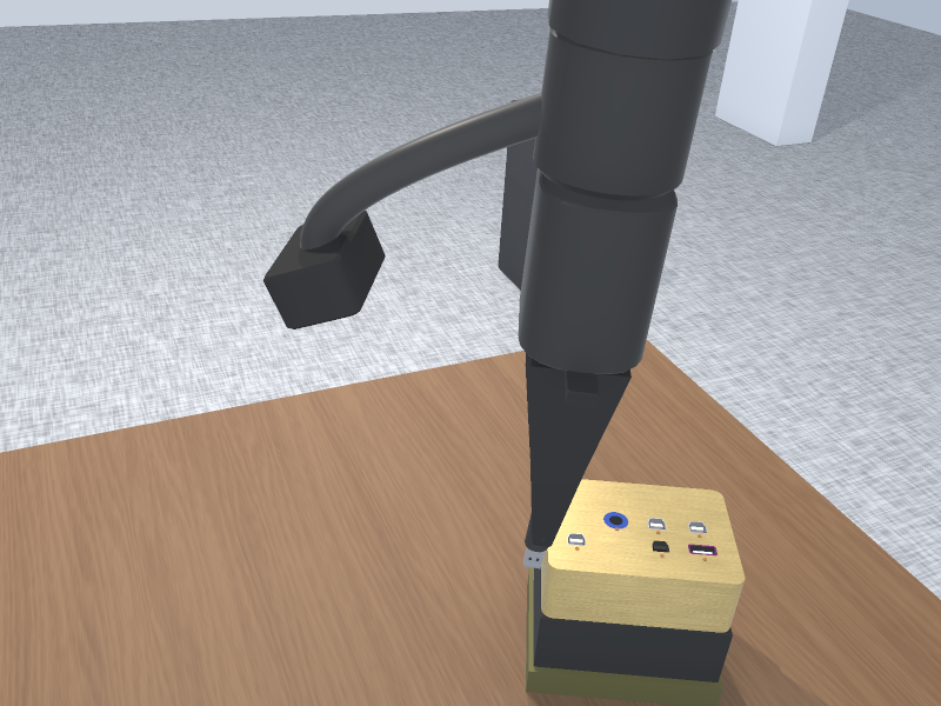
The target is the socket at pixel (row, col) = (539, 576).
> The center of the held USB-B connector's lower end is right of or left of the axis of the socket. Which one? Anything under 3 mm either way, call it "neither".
Left
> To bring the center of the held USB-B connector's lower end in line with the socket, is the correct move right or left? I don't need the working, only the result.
Right
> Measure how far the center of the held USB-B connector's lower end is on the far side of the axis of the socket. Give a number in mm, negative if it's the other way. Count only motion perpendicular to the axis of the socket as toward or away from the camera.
-35.2
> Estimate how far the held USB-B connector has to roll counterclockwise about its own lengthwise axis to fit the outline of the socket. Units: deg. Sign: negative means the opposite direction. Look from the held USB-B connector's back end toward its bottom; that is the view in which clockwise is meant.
0
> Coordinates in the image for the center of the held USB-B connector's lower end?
[531, 562]
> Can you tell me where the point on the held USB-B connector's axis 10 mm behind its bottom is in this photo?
[535, 547]
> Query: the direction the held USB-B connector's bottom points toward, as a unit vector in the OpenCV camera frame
[-0.14, 0.83, 0.54]
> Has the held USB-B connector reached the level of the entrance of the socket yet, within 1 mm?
No
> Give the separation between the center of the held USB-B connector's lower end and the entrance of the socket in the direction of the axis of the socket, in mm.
14.0 mm
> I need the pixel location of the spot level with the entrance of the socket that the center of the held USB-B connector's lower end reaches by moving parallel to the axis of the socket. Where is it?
[529, 583]
